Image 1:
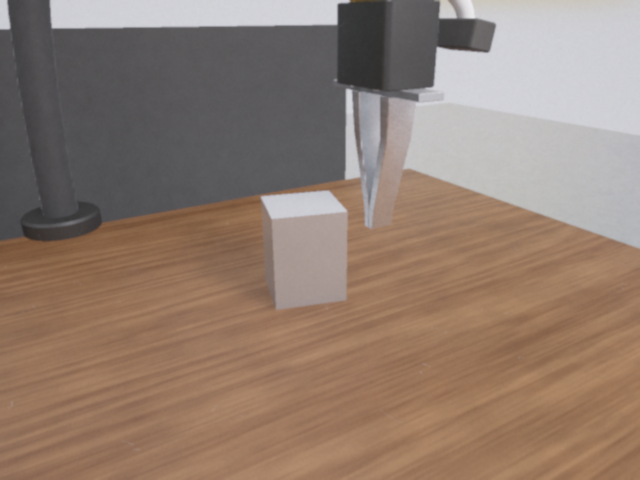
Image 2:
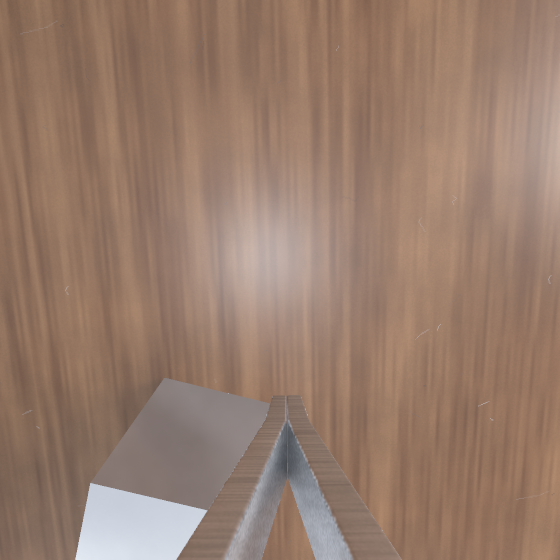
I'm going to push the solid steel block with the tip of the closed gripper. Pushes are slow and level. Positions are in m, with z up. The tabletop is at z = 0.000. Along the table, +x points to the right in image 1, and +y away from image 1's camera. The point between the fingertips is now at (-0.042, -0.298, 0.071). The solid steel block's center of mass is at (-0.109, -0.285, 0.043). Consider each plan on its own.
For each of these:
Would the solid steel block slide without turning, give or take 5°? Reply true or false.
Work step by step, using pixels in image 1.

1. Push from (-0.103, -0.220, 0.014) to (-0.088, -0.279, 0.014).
Center of mass: (303, 248)
Path: (310, 248) to (325, 273)
Looking along the push, its line passes 0.022 m left of the center of mass.
Pushing on the left turns it clockwise.
Answer: false

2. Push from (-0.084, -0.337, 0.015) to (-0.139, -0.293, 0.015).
Center of mass: (303, 248)
Path: (331, 302) to (270, 279)
Looking along the push, its line passes 0.025 m left of the center of mass.
Pushing on the left turns it clockwise.
Answer: false

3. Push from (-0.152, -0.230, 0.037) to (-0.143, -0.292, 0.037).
Center of mass: (303, 248)
Path: (262, 232) to (265, 258)
Looking along the push, its line passes 0.035 m right of the center of mass.
Pushing on the right turns it counterclockwise.
Answer: false

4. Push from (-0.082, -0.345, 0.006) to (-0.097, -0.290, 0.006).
Center of mass: (303, 248)
Path: (333, 316) to (317, 285)
Looking along the push, its line passes 0.011 m right of the center of mass.
Pushing on the right turns it counterclockwise.
Answer: false

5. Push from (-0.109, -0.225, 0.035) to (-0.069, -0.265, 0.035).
Center of mass: (303, 248)
Path: (305, 232) to (345, 247)
Looking along the push, its line passes 0.042 m left of the center of mass.
Pushing on the left turns it clockwise.
Answer: false
